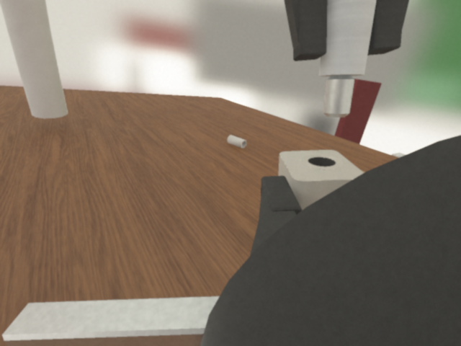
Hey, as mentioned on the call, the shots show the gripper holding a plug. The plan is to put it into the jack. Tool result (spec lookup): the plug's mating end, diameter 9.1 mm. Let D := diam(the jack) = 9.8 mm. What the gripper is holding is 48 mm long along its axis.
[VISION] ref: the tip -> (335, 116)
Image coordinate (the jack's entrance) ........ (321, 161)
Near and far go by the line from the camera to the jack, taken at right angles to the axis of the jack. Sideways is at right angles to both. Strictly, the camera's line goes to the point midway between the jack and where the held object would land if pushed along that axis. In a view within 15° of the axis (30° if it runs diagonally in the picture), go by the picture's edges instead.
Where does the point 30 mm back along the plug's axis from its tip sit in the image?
(347, 23)

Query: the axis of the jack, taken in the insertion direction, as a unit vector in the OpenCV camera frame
[0.04, 0.91, 0.41]

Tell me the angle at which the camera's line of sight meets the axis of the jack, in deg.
69°

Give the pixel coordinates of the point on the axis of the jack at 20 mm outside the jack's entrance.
(328, 106)

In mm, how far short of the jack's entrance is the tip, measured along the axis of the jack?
15.1 mm

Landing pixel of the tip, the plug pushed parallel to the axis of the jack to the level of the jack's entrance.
(329, 155)

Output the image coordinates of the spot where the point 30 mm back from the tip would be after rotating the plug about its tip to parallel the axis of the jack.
(348, 21)

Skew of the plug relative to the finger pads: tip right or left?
Left

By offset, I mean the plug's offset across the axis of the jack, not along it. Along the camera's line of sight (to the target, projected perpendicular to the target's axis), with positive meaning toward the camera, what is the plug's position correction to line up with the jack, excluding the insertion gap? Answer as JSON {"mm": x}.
{"mm": 8.1}

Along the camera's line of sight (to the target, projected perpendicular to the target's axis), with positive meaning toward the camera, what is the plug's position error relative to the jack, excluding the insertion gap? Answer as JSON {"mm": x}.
{"mm": -8.1}

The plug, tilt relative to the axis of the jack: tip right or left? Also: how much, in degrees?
0°

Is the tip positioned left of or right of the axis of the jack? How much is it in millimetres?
Right, 2.6 mm

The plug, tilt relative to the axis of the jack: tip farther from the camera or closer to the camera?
Closer

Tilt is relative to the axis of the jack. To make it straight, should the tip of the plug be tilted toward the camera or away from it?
The tip should be tilted 6° away from the camera.
